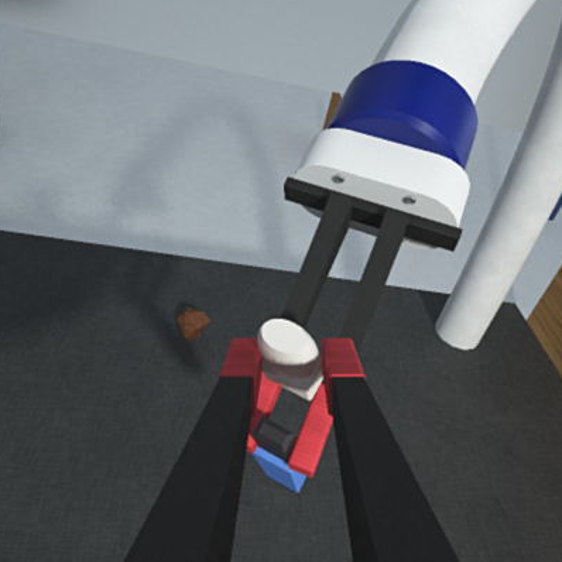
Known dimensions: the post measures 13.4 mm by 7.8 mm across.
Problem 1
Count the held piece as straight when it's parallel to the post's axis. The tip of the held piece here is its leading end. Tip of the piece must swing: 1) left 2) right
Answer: 1
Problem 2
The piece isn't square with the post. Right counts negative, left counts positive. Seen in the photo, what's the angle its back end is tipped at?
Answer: 4°
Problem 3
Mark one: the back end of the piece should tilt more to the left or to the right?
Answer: right
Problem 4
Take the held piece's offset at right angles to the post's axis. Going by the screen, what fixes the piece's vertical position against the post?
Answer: Bring it lower
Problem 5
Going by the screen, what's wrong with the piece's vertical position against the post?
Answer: It's high
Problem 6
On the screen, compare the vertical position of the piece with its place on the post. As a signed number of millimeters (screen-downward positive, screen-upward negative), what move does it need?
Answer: +18.4 mm
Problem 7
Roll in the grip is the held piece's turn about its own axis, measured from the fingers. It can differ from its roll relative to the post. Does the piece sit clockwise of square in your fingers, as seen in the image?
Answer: Yes
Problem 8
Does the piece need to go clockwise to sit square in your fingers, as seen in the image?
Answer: No
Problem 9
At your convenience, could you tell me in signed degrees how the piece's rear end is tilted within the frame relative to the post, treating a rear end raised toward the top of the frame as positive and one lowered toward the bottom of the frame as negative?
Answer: +3°
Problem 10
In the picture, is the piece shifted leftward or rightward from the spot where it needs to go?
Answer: It's shifted rightward.
